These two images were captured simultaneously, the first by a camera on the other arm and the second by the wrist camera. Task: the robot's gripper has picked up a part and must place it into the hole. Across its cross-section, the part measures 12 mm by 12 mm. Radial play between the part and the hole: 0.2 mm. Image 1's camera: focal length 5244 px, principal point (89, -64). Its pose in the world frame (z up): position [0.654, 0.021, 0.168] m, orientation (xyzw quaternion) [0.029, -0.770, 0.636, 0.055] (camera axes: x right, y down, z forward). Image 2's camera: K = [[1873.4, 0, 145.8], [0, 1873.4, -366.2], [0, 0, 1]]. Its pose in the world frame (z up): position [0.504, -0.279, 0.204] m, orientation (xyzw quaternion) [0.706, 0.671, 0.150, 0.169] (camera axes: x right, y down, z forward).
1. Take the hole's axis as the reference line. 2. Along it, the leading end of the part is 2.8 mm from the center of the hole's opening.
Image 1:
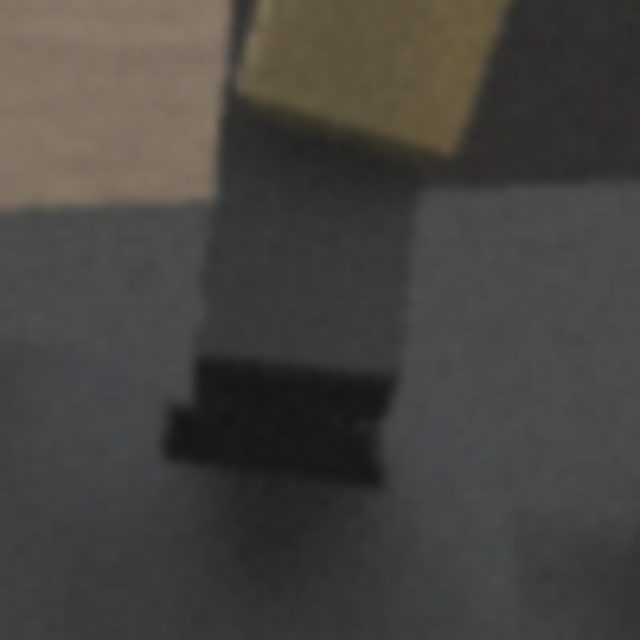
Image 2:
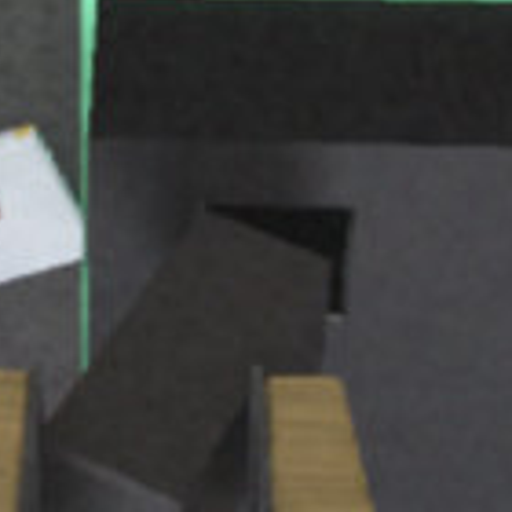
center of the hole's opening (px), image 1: (273, 443)
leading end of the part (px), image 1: (293, 396)
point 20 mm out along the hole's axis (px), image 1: (317, 115)
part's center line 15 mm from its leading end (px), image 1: (316, 152)
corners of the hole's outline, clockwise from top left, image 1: (172, 402), (375, 428), (378, 487), (166, 459)
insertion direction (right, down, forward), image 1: [-0.12, 0.98, 0.19]
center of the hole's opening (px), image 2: (274, 264)
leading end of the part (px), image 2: (265, 281)
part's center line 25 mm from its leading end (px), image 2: (120, 504)
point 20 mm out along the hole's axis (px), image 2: (286, 456)
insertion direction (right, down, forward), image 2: [0.02, -0.44, 0.90]
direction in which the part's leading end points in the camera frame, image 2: [0.48, -0.40, 0.78]
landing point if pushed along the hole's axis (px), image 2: (264, 257)
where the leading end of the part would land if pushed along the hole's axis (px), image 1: (287, 441)

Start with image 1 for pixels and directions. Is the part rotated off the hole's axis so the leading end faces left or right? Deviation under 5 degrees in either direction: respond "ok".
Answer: ok

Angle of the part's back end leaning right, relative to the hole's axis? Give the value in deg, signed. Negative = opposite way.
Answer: -2.0

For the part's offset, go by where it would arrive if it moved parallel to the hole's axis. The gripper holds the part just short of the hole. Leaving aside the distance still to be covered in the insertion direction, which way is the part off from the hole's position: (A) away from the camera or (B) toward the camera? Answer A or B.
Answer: A

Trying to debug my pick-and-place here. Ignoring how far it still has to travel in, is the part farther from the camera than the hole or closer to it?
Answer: Farther

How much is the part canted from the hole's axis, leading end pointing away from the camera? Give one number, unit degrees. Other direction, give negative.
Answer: -28.0

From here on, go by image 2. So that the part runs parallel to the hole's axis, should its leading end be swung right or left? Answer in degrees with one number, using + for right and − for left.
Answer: -28.1

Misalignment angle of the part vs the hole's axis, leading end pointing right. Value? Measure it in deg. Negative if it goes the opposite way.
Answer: 28.1

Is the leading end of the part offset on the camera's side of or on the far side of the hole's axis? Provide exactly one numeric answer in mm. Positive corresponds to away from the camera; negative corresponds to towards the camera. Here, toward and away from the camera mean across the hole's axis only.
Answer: -1
